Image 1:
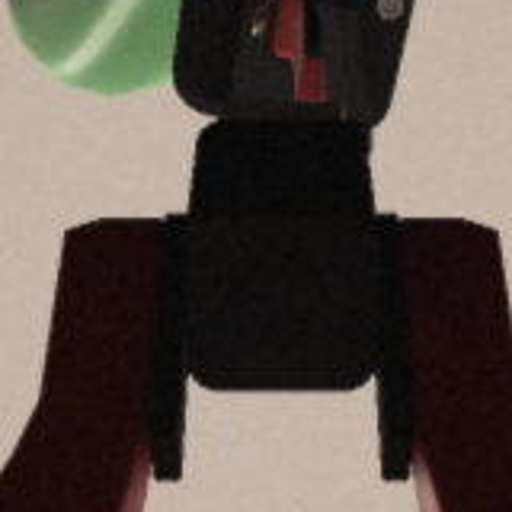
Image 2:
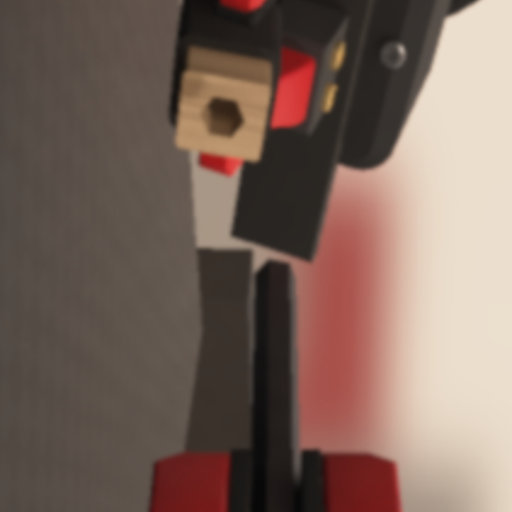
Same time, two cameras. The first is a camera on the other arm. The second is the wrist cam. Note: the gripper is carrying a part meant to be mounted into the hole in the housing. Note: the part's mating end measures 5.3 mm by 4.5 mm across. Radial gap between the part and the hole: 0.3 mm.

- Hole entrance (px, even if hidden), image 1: [281, 163]
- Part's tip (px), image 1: [350, 141]
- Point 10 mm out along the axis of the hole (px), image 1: [281, 117]
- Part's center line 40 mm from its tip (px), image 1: [337, 13]
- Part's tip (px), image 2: [275, 274]
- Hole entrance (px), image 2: [222, 117]
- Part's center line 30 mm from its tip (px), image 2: [275, 439]
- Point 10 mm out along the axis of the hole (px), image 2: [219, 155]
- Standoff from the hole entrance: 23.3 mm
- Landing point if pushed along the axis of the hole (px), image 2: [275, 177]
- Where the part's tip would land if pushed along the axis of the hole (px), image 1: [362, 249]

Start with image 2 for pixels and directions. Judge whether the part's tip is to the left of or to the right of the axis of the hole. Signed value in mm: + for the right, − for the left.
+7.4

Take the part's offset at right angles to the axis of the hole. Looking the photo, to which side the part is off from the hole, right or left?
Right

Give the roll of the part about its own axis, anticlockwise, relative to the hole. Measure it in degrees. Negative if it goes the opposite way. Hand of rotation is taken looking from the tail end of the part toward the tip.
-2

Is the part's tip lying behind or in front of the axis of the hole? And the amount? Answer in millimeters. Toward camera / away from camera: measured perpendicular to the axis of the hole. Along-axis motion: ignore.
Behind, 8.1 mm

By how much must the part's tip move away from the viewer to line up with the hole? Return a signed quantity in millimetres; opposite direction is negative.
-8.1

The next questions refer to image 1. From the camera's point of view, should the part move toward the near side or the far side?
Toward the near side.

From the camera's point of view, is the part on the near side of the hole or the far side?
The far side.
